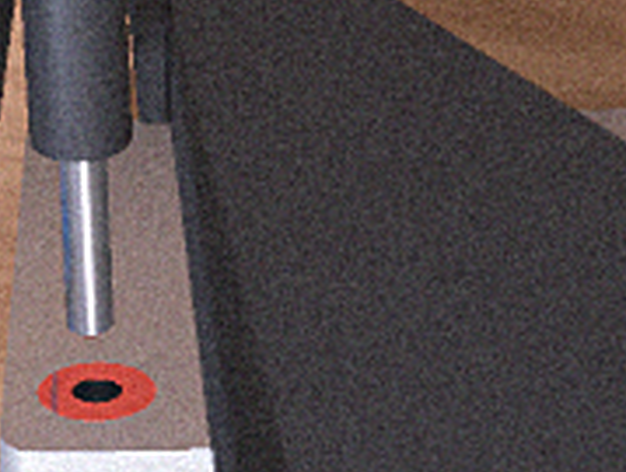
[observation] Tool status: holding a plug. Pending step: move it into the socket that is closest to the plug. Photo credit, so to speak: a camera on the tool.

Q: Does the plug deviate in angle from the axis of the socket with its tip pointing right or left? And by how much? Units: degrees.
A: Right, 1°
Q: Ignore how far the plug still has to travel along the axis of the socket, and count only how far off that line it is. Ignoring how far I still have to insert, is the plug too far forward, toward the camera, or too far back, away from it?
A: It's too far forward.
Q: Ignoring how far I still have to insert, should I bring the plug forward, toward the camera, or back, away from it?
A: I should bring it back.
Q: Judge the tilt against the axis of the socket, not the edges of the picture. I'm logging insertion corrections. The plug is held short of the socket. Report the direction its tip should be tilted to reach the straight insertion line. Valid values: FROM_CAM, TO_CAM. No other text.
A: TO_CAM
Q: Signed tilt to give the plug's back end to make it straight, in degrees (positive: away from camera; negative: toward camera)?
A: +10°
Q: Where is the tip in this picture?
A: [90, 326]
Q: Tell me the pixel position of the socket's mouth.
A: [96, 391]
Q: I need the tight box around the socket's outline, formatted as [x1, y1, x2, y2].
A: [71, 378, 122, 403]
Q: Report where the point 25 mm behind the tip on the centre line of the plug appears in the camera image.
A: [76, 57]
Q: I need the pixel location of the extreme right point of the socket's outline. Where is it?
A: [122, 390]
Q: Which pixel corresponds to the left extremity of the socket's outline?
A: [71, 391]
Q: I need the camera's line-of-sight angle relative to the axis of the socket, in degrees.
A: 63°
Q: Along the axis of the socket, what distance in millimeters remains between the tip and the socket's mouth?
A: 6.2 mm
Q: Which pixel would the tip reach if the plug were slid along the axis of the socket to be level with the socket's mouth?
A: [92, 396]
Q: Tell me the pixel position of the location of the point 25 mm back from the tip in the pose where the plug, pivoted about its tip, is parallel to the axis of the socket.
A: [83, 35]
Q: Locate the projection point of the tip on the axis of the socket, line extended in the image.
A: [95, 321]
